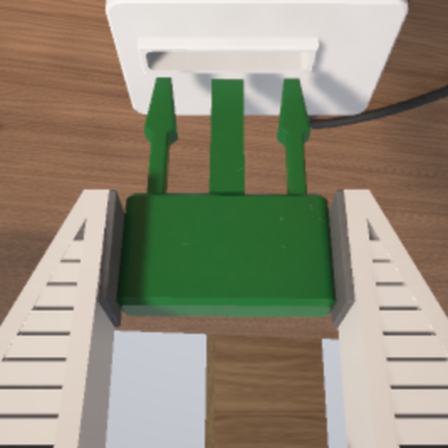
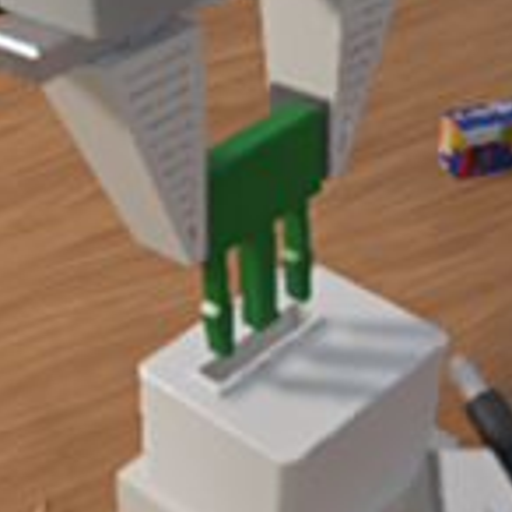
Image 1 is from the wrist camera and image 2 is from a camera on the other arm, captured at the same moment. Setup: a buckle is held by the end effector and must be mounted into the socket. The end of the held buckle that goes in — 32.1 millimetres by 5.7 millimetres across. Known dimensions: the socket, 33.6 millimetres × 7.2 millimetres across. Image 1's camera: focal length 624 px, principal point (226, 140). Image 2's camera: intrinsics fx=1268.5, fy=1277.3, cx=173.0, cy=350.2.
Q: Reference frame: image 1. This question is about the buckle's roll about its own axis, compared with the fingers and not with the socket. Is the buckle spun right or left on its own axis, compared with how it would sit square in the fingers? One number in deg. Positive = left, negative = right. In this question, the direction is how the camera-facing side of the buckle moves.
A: 0
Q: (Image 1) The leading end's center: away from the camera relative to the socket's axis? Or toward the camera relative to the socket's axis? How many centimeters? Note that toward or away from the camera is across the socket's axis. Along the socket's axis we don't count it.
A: 0.0 cm
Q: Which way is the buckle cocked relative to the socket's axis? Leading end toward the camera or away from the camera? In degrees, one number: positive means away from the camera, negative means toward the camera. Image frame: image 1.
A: 5
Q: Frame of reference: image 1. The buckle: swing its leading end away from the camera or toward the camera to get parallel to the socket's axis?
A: toward
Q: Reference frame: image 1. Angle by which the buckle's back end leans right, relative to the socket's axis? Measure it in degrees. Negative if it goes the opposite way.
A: 0
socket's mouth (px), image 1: (227, 61)
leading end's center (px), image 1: (227, 85)
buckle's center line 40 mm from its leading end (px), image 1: (226, 276)
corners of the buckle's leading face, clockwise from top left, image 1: (155, 76), (300, 77), (297, 94), (158, 93)
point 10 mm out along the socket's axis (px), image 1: (227, 103)
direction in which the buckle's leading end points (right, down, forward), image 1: [0.01, -0.86, 0.51]
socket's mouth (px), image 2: (258, 341)
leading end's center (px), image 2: (260, 323)
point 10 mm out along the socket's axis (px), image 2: (259, 306)
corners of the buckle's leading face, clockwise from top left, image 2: (206, 349), (293, 289), (312, 298), (226, 359)
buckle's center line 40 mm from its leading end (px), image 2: (251, 162)
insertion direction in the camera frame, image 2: [0.02, 0.76, 0.65]
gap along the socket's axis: 0.6 cm
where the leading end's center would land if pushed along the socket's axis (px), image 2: (260, 342)
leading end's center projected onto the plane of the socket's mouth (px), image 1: (227, 62)
